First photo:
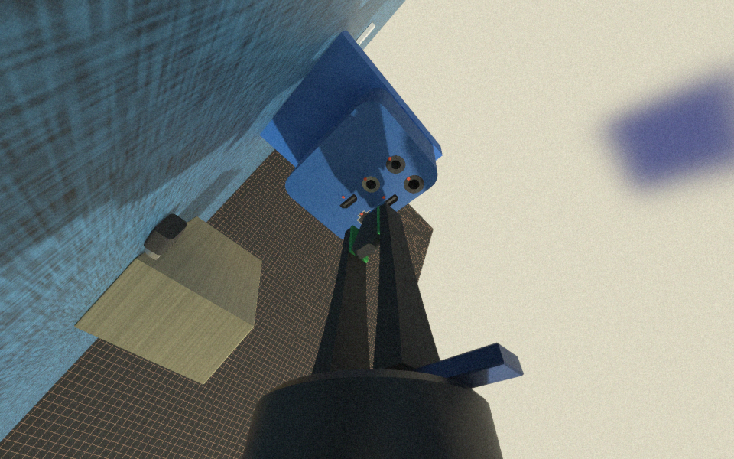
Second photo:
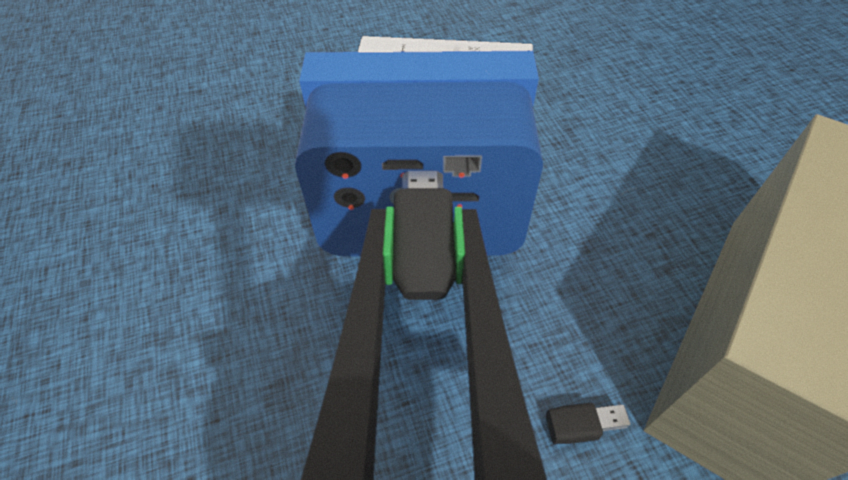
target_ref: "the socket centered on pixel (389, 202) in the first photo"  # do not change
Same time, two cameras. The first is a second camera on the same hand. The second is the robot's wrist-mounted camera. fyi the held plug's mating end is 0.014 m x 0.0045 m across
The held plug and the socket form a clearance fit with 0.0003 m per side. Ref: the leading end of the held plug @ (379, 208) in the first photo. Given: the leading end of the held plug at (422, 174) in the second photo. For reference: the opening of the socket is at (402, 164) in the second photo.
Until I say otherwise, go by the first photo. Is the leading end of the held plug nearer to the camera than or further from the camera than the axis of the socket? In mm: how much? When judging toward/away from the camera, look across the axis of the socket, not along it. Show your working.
The first photo: tip at (379, 208), socket at (389, 202)
The second photo: tip at (422, 174), socket at (402, 164)
Let g be the gap along the axis, d the offset away from the first photo's camera, and s the offset to the right in the first photo
s ≈ -6.1 mm
In the first photo it looks 4.8 mm out along the axis: 0.53 g + 0.85 d + 0.03 s = 4.8
In the second photo it looks 3.2 mm out along the axis: 0.72 g - 0.49 d - 0.49 s = 3.2
Solving: g = 3.0 mm, d = 4.0 mm
Answer: 4.0 mm further
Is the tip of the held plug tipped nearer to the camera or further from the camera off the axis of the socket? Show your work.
If it were straight, the held plug would be seen about 34° from end-on
It's seen about 31° from end-on
Its back end leans 34 - 31 = 3° nearer to the camera, so its tip points further from the camera
Answer: further
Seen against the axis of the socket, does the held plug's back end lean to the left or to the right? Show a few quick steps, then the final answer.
Tip at (379, 208)
30 mm back along its center line: (370, 233)
If it were straight, that would be at (374, 236)
The difference has a component of 4.0 px to the left
At about 1.7 px/mm, that's 4.0 / 1.7 = 2.4 mm
Its back end leans asin(2.4 / 30) = 5° that way, so its tip points to the right
Answer: left
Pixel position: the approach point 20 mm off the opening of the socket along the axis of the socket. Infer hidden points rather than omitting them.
(387, 219)
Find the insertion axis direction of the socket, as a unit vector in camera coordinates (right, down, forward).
[0.11, -0.61, 0.78]
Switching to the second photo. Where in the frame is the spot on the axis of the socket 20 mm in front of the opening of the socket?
(401, 208)
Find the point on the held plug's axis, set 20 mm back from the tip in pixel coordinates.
(423, 222)
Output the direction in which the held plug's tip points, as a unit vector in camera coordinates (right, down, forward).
[-0.02, -0.86, 0.51]
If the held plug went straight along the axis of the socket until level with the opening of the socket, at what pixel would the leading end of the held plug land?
(422, 168)
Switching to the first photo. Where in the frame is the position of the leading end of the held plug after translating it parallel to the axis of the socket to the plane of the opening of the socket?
(379, 206)
